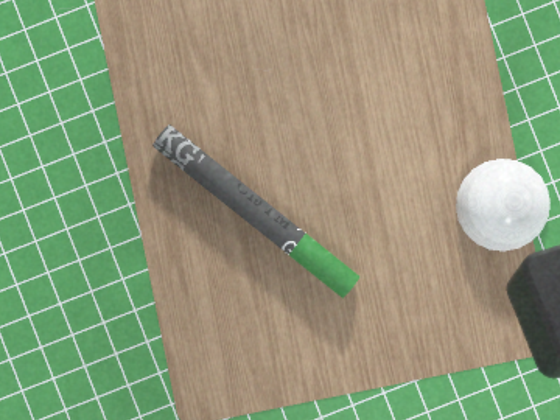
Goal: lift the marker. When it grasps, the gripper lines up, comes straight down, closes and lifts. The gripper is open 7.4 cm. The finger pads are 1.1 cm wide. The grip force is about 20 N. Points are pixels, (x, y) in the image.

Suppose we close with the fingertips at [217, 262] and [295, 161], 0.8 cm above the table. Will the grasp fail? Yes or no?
No
